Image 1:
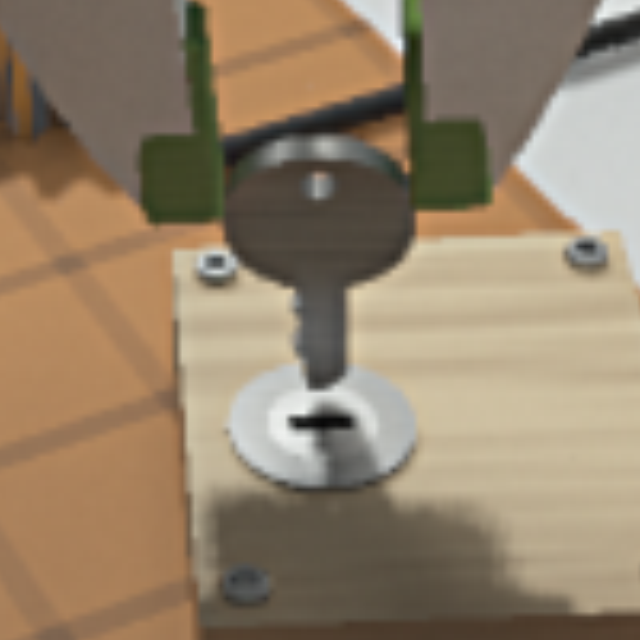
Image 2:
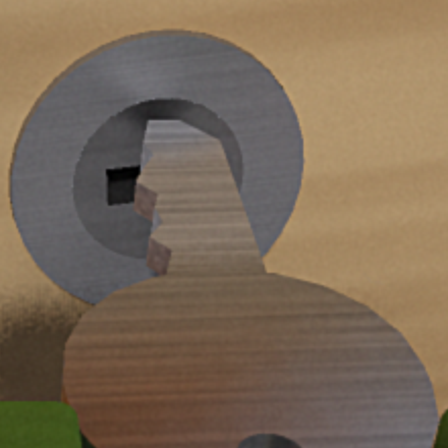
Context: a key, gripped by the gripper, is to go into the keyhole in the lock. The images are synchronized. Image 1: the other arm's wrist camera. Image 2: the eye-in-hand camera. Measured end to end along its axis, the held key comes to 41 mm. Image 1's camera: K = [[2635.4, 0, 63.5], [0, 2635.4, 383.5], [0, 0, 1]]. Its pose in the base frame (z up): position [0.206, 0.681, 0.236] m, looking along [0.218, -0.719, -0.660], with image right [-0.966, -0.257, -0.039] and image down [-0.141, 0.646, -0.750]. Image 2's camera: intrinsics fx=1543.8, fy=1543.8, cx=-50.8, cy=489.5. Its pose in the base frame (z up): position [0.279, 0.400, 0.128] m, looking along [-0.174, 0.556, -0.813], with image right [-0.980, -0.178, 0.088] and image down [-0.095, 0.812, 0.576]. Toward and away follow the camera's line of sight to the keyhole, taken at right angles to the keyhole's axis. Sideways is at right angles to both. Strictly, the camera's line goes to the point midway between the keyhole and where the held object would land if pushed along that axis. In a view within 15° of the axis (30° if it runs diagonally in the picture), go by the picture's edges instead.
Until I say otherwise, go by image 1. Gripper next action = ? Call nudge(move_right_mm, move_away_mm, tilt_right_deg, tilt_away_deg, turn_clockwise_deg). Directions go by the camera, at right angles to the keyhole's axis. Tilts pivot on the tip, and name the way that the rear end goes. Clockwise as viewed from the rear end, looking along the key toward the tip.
nudge(0.7, -4.8, 1, 9, -5)
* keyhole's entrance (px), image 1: (322, 422)
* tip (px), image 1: (318, 382)
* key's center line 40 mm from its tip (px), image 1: (319, 154)
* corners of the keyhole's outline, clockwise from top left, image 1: (288, 415), (353, 412), (356, 429), (290, 432)
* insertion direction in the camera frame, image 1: [0.04, 0.75, 0.66]
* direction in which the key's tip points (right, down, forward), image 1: [0.07, 0.63, 0.77]
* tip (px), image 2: (161, 134)
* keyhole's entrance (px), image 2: (157, 181)
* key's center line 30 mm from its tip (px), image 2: (242, 400)
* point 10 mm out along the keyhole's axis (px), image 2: (185, 238)
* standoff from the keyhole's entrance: 2.3 mm
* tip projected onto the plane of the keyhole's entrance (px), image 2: (155, 122)
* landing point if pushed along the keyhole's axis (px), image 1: (317, 396)
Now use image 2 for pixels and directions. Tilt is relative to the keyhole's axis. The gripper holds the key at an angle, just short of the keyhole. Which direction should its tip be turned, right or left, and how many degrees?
Left, 5.4 degrees
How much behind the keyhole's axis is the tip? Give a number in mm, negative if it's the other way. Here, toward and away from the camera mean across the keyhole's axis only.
-4.5
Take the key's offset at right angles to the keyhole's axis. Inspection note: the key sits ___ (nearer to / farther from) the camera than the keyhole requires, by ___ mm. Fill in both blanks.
Nearer to, 4.5 mm
